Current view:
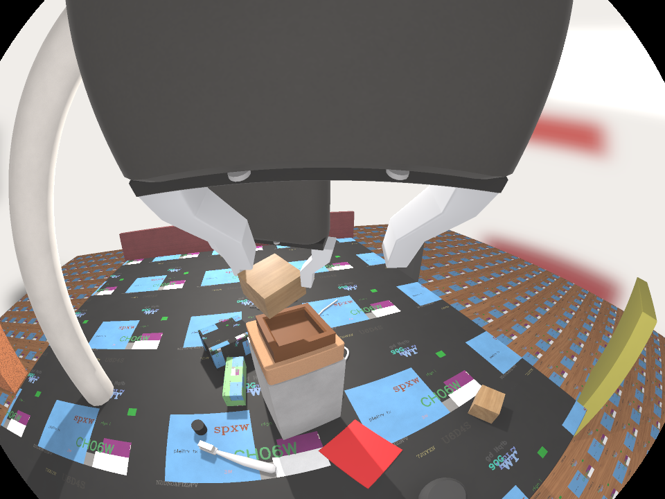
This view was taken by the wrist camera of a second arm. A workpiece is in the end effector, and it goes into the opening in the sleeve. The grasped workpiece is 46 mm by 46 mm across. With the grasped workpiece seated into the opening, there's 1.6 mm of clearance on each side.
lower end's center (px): [274, 293]
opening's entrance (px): [292, 324]
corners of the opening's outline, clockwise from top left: [264, 318], [304, 307], [324, 330], [278, 344]
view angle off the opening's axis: 52.9°
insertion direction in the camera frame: [-0.01, 0.94, 0.34]
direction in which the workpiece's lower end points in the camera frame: [0.00, 0.81, 0.58]
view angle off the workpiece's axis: 45.6°
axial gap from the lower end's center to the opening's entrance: 3.6 cm
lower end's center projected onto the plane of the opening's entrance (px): [277, 322]
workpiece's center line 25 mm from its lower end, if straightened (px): [271, 271]

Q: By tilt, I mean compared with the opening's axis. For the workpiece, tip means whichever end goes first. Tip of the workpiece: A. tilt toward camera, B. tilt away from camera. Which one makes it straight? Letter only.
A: A

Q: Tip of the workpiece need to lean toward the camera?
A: Yes

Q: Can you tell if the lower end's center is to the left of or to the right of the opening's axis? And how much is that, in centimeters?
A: left, 1.7 cm

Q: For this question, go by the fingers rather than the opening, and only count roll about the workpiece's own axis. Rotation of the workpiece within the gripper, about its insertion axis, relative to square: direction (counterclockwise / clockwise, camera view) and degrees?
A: clockwise, 32.0°

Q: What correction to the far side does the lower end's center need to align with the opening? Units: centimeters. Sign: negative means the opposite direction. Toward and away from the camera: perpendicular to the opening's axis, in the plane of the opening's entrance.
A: -0.5

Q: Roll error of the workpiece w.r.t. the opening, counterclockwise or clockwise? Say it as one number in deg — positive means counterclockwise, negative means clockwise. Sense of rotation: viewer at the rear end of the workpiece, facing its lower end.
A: 17.9

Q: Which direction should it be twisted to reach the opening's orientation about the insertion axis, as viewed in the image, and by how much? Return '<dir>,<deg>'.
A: clockwise,17.9

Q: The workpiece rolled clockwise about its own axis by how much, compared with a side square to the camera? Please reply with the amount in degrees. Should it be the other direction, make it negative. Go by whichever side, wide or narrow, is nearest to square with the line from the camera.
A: -29.2

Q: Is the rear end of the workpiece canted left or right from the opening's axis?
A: left

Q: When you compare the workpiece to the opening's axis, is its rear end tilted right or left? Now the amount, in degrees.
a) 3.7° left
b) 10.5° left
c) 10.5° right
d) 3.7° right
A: a
